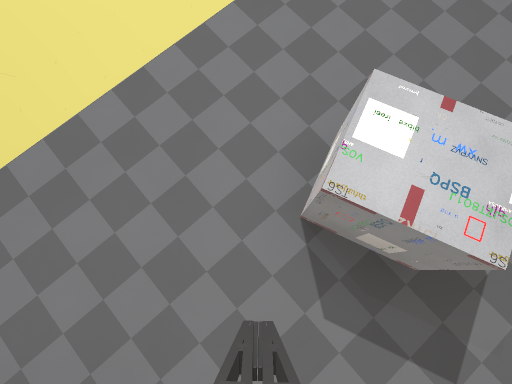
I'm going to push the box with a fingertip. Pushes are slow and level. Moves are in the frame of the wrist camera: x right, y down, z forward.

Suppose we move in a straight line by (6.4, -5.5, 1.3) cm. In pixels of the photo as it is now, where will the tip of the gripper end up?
(403, 189)

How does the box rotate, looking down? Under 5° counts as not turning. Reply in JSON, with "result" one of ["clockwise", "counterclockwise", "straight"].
{"result": "straight"}

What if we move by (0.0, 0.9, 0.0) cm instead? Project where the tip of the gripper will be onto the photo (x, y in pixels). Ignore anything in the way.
(258, 350)

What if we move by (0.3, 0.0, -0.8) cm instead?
(266, 337)
